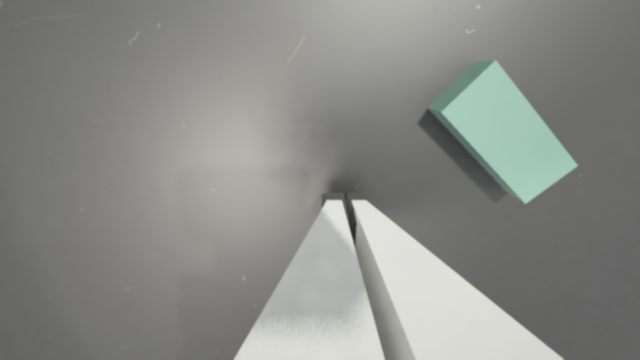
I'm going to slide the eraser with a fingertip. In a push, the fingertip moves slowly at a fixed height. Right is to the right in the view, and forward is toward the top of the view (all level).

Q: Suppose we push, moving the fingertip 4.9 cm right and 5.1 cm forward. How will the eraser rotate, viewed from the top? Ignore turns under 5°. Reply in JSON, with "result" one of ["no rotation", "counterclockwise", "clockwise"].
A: {"result": "clockwise"}
